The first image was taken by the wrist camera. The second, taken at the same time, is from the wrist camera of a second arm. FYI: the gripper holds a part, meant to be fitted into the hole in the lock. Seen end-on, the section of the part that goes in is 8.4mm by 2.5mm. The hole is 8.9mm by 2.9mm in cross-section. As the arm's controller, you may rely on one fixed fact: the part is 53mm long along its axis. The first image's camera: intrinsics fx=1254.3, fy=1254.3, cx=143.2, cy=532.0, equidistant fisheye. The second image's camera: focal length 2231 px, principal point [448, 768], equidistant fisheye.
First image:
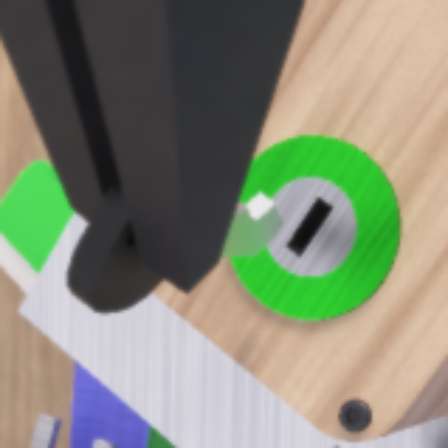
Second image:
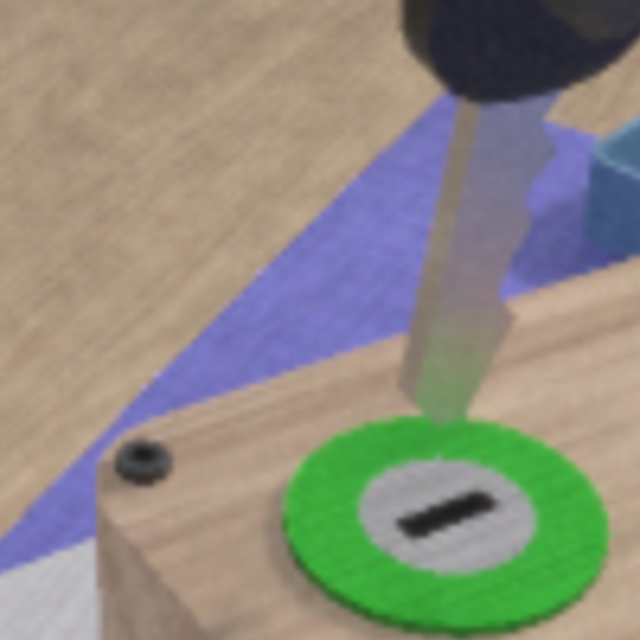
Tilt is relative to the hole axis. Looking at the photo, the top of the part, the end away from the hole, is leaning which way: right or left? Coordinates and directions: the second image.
right
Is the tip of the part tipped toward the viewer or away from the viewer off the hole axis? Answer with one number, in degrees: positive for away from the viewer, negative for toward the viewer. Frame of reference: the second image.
3.6
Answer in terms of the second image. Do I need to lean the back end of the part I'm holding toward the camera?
No.
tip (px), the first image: [272, 225]
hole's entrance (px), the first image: [309, 227]
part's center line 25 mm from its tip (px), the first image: [207, 223]
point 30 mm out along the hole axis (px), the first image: [217, 216]
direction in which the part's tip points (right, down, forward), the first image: [0.40, -0.22, 0.89]
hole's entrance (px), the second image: [447, 514]
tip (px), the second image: [442, 411]
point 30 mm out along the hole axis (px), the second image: [483, 205]
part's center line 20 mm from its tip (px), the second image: [490, 211]
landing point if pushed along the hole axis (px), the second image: [432, 511]
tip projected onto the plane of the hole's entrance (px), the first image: [301, 228]
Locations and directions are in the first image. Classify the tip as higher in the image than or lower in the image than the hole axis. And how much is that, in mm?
lower, 0.4 mm
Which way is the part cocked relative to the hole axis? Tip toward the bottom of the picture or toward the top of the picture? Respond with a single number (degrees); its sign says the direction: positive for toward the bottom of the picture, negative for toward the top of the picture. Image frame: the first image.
-1.3
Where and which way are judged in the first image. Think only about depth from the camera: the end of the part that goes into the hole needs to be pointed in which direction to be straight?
Toward the camera
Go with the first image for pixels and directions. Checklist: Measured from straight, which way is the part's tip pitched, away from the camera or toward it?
The tip is pitched 6.2° away from the camera.
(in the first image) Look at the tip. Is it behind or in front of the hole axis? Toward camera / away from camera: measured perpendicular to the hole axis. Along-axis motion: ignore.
behind
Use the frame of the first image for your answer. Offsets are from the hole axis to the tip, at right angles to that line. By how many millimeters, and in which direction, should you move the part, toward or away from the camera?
1.2 mm toward the camera
